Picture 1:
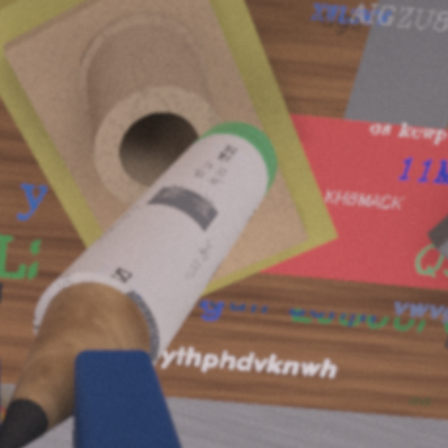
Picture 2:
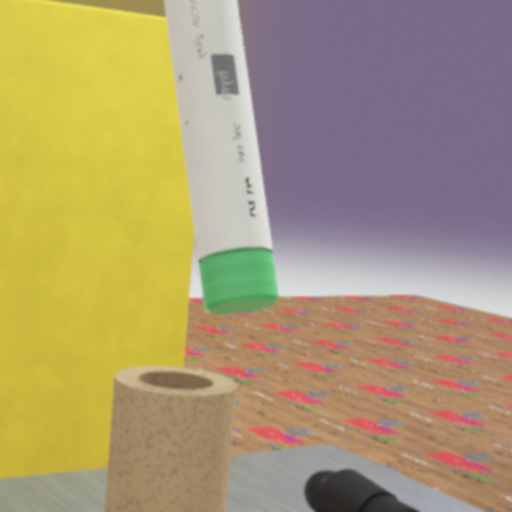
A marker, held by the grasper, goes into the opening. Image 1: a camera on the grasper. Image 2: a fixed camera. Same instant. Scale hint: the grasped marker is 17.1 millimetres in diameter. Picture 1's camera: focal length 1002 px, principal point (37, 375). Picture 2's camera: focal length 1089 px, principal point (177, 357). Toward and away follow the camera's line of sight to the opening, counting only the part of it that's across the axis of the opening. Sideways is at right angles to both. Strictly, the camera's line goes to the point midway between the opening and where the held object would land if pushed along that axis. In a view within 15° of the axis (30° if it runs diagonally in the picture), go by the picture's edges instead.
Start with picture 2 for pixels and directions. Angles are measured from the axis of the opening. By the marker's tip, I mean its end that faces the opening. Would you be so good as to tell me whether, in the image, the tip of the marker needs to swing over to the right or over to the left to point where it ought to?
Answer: It needs to swing 12° over to the left.
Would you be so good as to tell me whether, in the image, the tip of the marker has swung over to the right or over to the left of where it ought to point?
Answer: It has swung 12° over to the right.
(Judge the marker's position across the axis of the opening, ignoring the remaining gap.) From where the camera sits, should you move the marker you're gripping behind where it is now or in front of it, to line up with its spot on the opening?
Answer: Behind
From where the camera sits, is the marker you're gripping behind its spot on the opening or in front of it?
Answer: In front
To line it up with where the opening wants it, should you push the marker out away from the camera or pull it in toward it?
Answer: Push out
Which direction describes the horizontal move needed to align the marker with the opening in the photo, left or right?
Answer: Left
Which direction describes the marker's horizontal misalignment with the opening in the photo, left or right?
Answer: Right
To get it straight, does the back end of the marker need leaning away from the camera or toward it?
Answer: Toward the camera
